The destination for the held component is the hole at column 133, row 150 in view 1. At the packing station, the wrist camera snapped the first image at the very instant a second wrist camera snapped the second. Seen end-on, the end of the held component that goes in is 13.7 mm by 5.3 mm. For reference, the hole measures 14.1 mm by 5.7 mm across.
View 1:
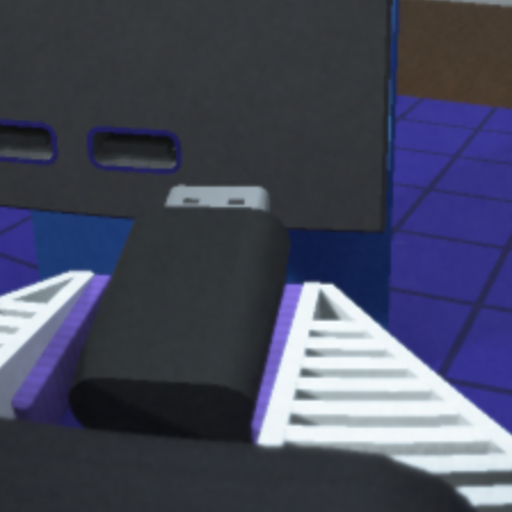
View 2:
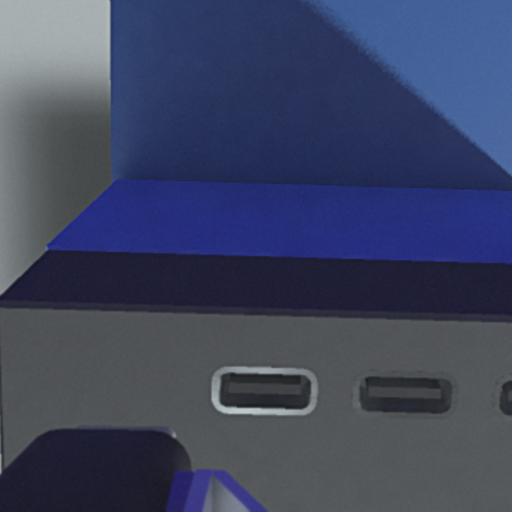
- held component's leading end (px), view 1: (220, 202)
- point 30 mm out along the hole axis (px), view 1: (67, 229)
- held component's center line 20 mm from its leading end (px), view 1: (195, 292)
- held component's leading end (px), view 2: (124, 445)
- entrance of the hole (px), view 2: (264, 390)
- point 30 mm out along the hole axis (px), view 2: (256, 500)
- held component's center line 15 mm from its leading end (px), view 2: (94, 490)
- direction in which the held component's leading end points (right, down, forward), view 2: [0.03, -0.03, 1.00]
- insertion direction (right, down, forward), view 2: [0.00, -0.19, 0.98]
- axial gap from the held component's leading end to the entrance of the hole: 17.9 mm
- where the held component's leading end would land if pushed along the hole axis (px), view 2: (146, 387)
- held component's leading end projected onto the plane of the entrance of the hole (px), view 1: (242, 156)

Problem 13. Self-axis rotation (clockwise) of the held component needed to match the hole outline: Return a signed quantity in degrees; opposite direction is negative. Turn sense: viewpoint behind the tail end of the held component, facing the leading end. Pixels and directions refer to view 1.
1.7

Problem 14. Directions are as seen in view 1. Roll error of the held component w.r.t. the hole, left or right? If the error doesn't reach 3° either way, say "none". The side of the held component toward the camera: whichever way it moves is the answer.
none

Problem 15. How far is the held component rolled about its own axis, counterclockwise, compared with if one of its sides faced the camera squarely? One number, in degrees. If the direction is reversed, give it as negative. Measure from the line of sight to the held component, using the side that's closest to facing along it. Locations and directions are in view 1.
18.1

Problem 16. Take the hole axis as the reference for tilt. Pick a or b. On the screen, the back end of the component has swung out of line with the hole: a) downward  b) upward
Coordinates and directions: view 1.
a

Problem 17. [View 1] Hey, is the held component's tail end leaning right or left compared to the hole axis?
right

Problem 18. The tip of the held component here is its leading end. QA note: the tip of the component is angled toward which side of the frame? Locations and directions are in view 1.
Left

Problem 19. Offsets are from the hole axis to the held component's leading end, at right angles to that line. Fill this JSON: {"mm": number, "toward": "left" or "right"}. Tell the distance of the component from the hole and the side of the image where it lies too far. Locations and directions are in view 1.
{"mm": 17.8, "toward": "right"}

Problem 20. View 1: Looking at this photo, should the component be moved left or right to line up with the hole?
It should be moved left.

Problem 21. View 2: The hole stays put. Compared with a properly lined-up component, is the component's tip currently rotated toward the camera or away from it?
The tip is rotated 8.2° away from the camera.

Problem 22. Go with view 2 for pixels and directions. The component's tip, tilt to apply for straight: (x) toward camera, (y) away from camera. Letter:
x
